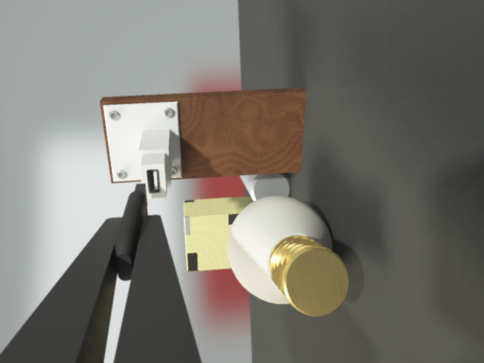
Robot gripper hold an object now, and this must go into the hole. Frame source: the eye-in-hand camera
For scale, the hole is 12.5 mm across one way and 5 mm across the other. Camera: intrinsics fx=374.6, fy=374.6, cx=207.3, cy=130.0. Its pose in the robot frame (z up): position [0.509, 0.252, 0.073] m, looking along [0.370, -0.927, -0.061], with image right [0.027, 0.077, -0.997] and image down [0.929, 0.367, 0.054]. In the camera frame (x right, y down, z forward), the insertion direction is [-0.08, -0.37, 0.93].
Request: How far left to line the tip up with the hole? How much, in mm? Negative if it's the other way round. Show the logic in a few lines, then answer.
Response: Tip at (142, 194), hole at (153, 181)
Gap along the axis ≈ 7.0 mm
Pushed straight in, it lands at (143, 186)
Its miss has a component of 9.7 px left
Scale that way ≈ 2.03 px/mm
Offset = 9.7 / 2.03 = 4.8 mm
=> -4.8

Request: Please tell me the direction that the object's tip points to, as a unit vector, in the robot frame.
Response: [0.01, -1.00, -0.04]

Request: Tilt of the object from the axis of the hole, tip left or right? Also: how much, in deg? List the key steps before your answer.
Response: Tip at (142, 194)
50 mm back along its center line: (124, 266)
If it were straight, that would be at (129, 267)
The difference has a component of 5.6 px left
At about 2.85 px/mm, that's 5.6 / 2.85 = 2.0 mm
Its rear end leans asin(2.0 / 50) = 2° that way, so its tip points right
=> Right, 2°

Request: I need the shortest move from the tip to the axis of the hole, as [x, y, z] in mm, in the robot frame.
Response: [-2.6, 0.0, -5.4]

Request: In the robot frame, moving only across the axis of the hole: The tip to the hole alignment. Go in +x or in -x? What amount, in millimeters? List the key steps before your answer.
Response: Move right ≈ 4.8 mm, along [0.20, 0.00, -0.98]
Move away from the camera ≈ -3.6 mm, along [0.98, 0.00, 0.20]
x: 4.8 × 0.2 + -3.6 × 0.98 = -2.6 mm
=> -x, 2.6 mm

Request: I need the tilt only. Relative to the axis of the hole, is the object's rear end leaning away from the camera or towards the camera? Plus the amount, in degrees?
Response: 0°
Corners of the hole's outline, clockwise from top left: (147, 170), (157, 170), (159, 192), (149, 192)
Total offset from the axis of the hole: 6.0 mm
